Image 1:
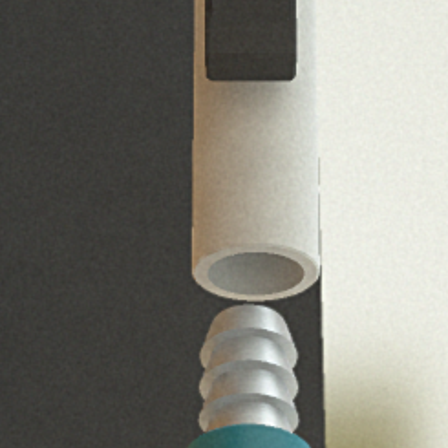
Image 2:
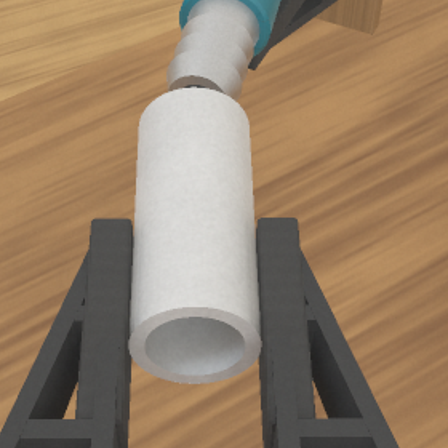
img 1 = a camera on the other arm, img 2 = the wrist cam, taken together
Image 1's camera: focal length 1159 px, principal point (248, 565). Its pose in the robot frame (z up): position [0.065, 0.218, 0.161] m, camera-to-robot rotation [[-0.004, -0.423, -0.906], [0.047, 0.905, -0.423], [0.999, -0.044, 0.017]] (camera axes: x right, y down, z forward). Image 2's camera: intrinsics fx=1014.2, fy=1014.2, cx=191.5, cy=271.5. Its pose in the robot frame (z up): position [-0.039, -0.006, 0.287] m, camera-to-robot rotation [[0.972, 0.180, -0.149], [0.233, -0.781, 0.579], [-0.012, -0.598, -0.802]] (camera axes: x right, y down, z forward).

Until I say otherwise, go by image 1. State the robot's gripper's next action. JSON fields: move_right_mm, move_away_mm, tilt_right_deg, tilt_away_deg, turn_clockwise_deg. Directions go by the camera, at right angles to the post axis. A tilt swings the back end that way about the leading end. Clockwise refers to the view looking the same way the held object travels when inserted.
{"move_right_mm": -1.0, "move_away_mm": 1.4, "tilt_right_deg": 0, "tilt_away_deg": 14, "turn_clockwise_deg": 0}
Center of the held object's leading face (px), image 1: (255, 274)
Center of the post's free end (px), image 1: (248, 328)
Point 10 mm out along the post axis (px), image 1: (248, 271)
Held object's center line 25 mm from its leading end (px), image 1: (255, 117)
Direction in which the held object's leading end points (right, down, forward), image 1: [0.00, 0.98, -0.20]
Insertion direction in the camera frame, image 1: [0.00, 0.91, -0.42]
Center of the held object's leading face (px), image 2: (194, 129)
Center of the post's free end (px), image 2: (197, 100)
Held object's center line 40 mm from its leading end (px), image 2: (194, 323)
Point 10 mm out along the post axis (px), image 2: (183, 139)
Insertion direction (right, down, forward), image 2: [0.23, -0.75, 0.62]
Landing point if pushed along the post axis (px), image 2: (205, 96)
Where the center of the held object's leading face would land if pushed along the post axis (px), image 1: (256, 322)
